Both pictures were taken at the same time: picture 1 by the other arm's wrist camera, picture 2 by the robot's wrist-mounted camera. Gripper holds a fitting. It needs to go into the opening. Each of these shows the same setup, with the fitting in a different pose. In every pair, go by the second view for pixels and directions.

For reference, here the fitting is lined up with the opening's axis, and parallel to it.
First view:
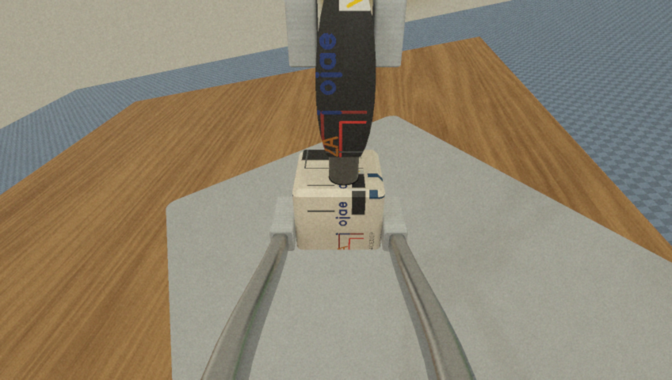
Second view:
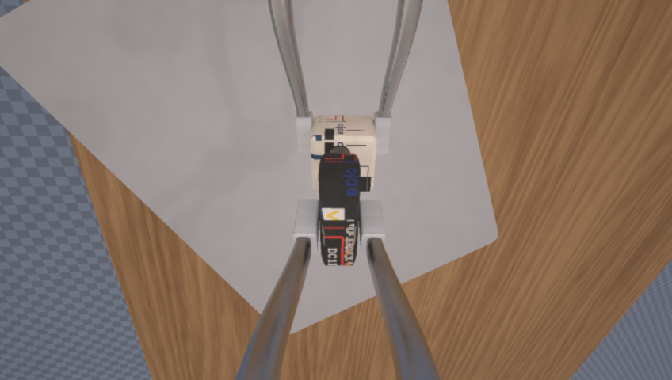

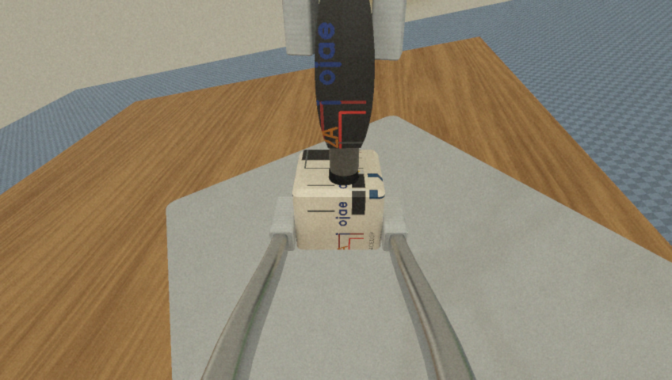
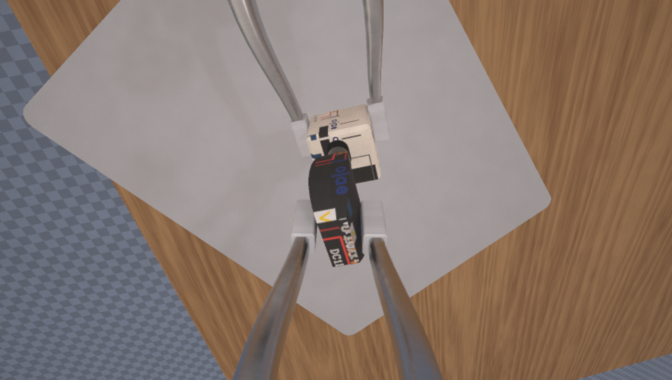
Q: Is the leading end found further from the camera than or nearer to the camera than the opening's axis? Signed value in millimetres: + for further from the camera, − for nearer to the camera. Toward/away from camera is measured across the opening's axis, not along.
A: +2

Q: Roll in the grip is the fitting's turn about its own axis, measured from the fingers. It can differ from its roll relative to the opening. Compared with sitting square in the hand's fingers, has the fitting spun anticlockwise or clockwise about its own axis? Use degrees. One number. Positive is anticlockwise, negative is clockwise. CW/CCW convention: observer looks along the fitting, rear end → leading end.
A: +13.8

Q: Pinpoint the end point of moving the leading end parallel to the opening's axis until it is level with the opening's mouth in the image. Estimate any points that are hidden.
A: (339, 157)

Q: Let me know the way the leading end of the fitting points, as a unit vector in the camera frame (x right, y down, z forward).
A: [0.01, -0.58, 0.82]

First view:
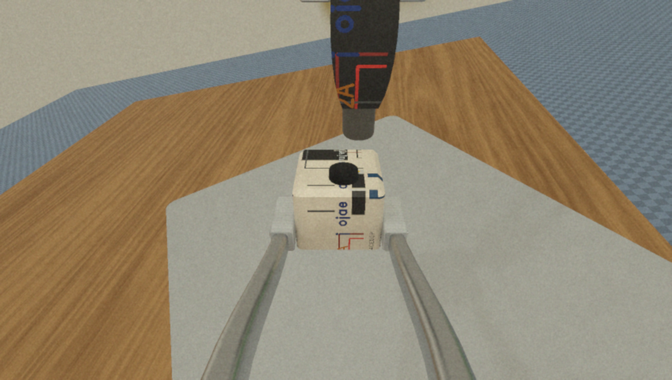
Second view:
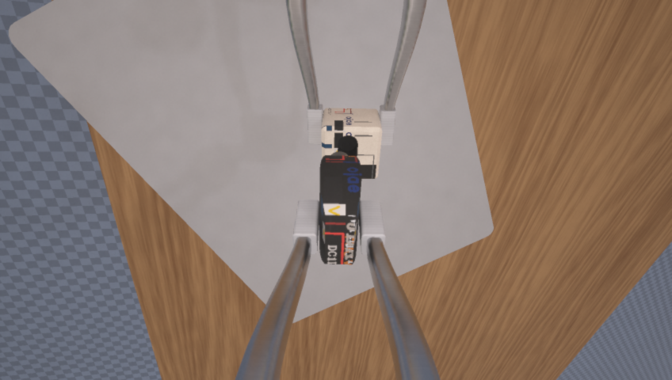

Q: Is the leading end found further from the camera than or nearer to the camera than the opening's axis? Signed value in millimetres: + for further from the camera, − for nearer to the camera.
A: -1

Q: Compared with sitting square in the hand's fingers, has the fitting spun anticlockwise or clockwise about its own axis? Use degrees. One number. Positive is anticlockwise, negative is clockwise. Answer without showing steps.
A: -1.4

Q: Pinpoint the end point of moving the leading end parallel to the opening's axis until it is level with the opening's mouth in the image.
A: (339, 148)

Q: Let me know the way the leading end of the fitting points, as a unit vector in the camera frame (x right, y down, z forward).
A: [0.00, -0.52, 0.86]
